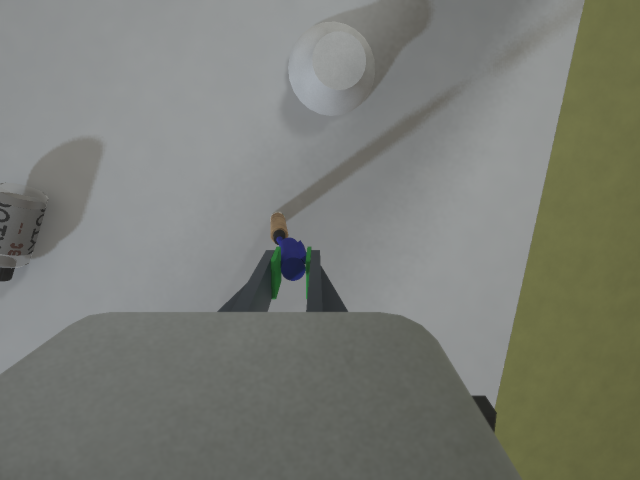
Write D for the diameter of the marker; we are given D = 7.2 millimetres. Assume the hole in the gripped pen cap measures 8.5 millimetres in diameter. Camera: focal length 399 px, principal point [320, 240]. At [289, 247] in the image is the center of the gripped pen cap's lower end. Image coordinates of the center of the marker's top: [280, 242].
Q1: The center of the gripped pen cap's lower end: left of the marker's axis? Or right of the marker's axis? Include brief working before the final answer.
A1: Leading end at [289, 247], marker at [280, 242]
Gap along the axis ≈ 10.3 mm
Pushed straight on, it lands at [288, 242]
Its miss has a component of 8.1 px right
Scale that way ≈ 1.87 px/mm
Offset = 8.1 / 1.87 = 4.3 mm
=> right
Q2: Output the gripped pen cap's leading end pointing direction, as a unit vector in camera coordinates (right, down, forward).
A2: [-0.12, -0.22, 0.97]
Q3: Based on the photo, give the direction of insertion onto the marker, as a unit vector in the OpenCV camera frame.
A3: [-0.12, -0.22, 0.97]
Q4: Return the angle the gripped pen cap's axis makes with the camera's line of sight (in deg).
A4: 14°
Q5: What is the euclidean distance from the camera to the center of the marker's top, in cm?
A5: 21.5 cm
